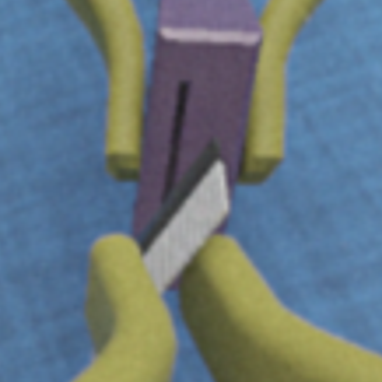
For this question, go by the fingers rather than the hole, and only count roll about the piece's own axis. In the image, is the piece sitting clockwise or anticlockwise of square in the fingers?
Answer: clockwise
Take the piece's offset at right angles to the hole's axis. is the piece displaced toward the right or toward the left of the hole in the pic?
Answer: toward the left
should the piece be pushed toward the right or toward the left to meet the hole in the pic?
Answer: toward the right
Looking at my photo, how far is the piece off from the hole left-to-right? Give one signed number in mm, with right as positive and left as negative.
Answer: -2 mm
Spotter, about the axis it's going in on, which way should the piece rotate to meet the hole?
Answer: Counterclockwise
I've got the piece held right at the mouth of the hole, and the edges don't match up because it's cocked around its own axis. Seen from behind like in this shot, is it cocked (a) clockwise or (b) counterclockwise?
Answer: a
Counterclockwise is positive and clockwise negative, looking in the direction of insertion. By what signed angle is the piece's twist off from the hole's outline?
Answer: -26°
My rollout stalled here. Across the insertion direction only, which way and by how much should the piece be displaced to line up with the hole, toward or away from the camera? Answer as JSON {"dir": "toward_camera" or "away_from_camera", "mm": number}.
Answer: {"dir": "toward_camera", "mm": 3}
